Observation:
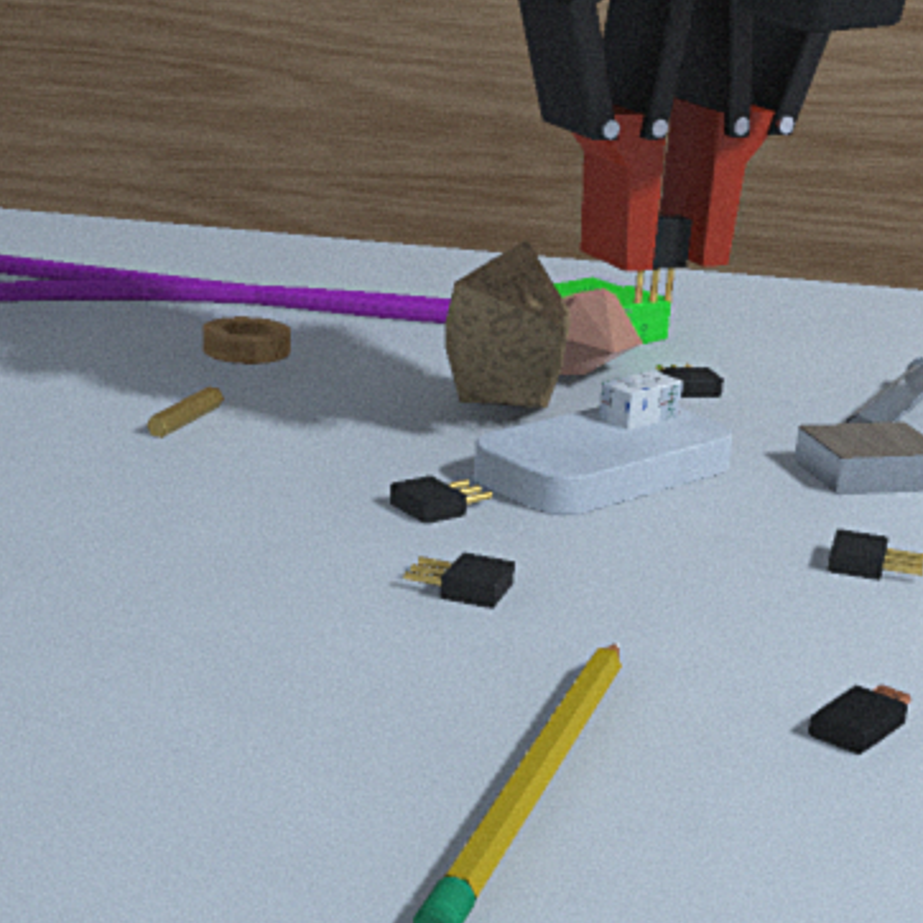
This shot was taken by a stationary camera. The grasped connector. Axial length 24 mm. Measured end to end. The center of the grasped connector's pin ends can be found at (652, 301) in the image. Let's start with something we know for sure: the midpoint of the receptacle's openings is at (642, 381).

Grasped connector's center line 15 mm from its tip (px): (658, 248)
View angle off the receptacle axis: 73 degrees
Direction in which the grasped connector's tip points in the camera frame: [-0.08, 0.92, 0.38]
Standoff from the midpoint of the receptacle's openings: 26.4 mm
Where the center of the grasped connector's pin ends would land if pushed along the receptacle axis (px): (643, 391)
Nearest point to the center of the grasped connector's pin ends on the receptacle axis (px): (651, 292)

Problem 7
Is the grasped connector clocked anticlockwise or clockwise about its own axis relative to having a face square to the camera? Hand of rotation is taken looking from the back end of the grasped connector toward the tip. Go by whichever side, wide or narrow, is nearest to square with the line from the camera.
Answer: Anticlockwise

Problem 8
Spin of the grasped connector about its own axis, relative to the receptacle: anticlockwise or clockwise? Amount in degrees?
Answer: Unclear from this view: probably between 32 degrees clockwise and 4 degrees clockwise. I'd look again from closer, or from another side.

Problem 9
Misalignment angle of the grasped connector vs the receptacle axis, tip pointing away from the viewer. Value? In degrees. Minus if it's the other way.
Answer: 0

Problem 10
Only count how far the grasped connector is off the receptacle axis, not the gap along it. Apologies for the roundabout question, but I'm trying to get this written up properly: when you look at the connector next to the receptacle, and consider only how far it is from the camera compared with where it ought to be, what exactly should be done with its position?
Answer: Move it farther from the camera
